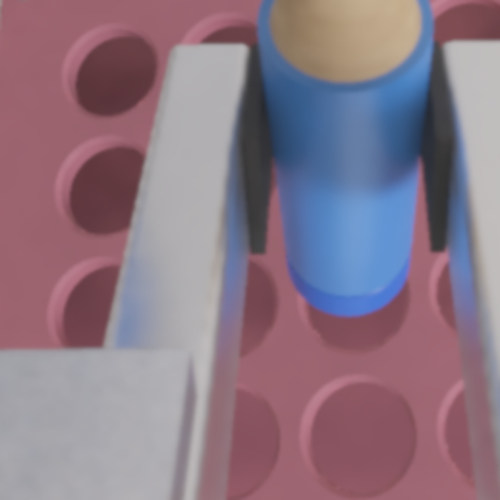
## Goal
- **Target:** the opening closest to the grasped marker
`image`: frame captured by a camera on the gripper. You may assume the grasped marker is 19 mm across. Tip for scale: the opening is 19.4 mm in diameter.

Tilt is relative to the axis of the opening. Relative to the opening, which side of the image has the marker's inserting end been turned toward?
Left

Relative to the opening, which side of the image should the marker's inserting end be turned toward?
Right

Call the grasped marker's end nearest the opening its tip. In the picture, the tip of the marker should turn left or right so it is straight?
right

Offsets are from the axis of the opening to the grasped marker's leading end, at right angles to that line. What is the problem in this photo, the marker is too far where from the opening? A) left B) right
B

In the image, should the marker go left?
Yes

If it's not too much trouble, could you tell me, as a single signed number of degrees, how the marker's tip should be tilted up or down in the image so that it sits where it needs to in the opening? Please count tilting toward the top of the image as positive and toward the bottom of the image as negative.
+14°

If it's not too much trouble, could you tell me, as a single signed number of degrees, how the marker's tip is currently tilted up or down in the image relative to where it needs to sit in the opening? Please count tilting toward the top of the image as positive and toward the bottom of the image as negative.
-14°
